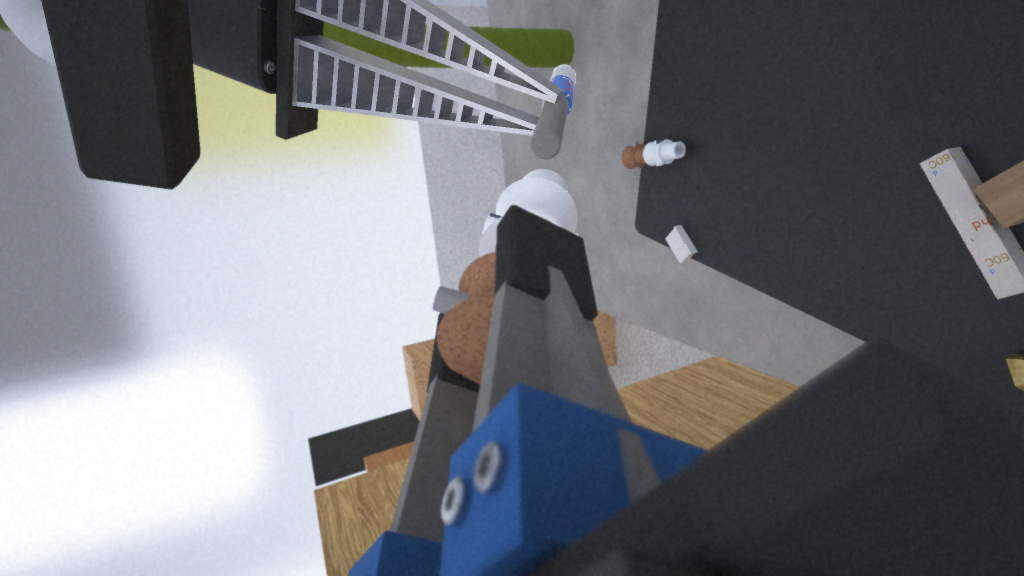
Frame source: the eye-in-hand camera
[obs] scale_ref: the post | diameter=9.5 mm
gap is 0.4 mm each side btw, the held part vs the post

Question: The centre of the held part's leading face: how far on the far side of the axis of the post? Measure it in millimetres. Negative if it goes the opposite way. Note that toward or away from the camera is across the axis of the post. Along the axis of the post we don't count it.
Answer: 15
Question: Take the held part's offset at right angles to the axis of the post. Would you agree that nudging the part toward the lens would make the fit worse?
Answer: No
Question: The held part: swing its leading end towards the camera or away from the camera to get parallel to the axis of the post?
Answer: Away
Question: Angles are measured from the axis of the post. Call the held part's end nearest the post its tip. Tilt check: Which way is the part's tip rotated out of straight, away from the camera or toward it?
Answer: The tip is rotated 3° toward the camera.
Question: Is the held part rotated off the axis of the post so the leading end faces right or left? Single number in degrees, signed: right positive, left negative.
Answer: 1
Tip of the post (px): (545, 145)
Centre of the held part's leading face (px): (543, 191)
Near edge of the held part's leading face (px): (549, 169)
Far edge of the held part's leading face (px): (538, 213)
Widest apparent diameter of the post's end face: 26 px
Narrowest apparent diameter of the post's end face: 26 px
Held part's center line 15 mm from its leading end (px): (537, 212)
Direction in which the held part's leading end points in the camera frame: [0.16, -0.55, 0.82]
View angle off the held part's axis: 25°
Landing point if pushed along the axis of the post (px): (543, 191)
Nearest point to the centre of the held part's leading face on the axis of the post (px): (545, 145)
